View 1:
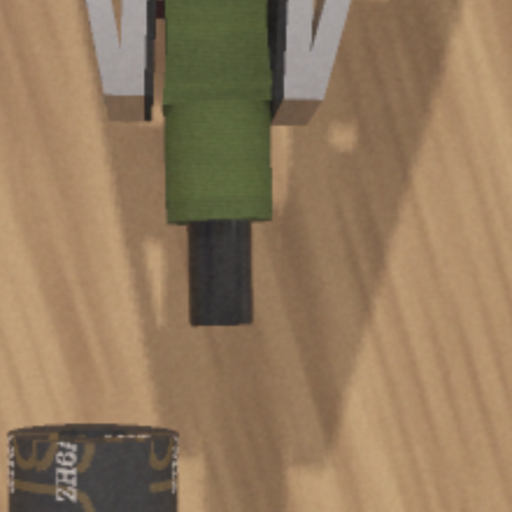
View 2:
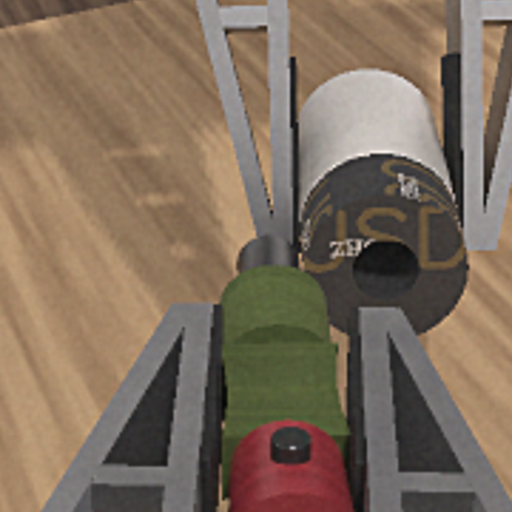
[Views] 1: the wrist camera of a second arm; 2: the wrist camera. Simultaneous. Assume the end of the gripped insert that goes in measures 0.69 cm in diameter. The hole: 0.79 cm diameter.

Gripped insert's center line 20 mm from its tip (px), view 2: [276, 357]
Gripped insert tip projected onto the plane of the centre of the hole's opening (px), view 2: [267, 212]
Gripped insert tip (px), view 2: [268, 261]
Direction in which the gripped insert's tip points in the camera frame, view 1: [0.03, 0.99, 0.10]
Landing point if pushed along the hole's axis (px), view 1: [219, 441]
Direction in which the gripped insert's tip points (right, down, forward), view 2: [-0.04, -0.46, 0.89]
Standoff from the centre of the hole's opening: 12.6 mm
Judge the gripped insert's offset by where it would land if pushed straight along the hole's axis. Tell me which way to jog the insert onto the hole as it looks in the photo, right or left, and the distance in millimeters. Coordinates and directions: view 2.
Right, 13.2 millimeters
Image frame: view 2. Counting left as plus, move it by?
-13.2 mm
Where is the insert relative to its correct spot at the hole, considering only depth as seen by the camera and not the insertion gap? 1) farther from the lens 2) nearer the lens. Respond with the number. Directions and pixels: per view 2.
2
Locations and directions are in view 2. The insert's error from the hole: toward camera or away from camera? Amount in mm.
Toward camera, 8.7 mm.
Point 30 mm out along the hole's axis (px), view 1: [93, 164]
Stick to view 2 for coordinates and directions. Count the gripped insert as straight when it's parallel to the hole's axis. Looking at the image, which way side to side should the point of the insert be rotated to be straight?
Right
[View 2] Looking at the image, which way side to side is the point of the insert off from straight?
Left
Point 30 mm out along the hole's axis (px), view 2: [405, 402]
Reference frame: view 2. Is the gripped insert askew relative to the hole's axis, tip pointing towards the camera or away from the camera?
Towards
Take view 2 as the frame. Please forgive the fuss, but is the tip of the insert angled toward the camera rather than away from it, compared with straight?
Yes
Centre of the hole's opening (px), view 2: [385, 270]
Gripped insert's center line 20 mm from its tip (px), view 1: [217, 135]
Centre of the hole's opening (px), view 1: [93, 432]
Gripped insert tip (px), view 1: [221, 325]
